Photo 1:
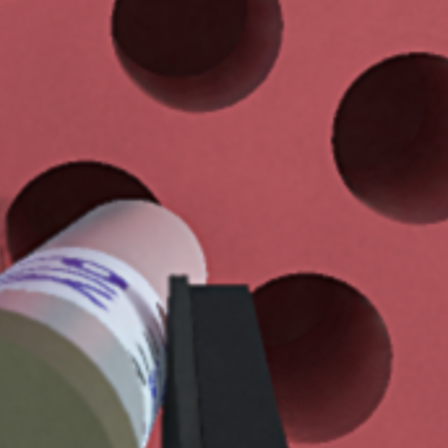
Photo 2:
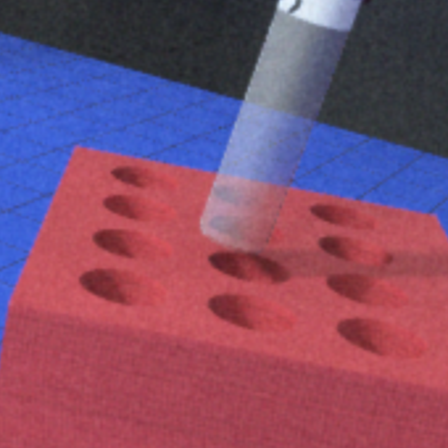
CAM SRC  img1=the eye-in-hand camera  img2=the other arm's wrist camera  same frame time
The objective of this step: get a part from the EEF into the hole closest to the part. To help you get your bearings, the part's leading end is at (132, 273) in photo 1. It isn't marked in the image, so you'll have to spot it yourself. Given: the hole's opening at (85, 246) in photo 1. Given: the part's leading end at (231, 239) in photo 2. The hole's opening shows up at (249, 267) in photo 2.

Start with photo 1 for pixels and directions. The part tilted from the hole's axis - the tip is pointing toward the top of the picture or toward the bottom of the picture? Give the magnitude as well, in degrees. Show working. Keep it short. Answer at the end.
Tip at (132, 273)
50 mm back along its center line: (56, 370)
If it were straight, that would be at (150, 436)
The difference has a component of 63.4 px toward the top of the picture
At about 17.2 px/mm, that's 63.4 / 17.2 = 3.7 mm
Its tail end leans asin(3.7 / 50) = 4° that way, so its tip points toward the bottom of the picture
Answer: down, 4 degrees

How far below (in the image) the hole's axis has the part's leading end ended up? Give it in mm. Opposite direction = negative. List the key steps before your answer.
Tip at (132, 273), hole at (85, 246)
Gap along the axis ≈ 4.6 mm
Pushed straight in, it lands at (131, 263)
Its miss has a component of 17.4 px toward the bottom of the picture
Scale that way ≈ 11.4 px/mm
Offset = 17.4 / 11.4 = 1.5 mm
Answer: 1.5

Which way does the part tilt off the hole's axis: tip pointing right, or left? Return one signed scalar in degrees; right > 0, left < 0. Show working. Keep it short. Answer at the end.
Tip at (132, 273)
50 mm back along its center line: (56, 370)
If it were straight, that would be at (150, 436)
The difference has a component of 94.4 px left
At about 17.23 px/mm, that's 94.4 / 17.23 = 5.5 mm
Its tail end leans asin(5.5 / 50) = 6° that way, so its tip points right
Answer: 6
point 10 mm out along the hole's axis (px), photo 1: (85, 267)
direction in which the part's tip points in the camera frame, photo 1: [0.14, 0.07, 0.99]
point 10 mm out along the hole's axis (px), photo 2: (260, 215)
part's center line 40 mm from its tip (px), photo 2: (309, 30)
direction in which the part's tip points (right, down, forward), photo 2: [-0.29, 0.90, 0.32]
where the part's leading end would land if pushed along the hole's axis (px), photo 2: (226, 263)

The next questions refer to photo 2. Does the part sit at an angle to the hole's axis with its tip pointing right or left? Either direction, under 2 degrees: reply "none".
left

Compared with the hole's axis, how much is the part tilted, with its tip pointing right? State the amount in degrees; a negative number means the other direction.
-8
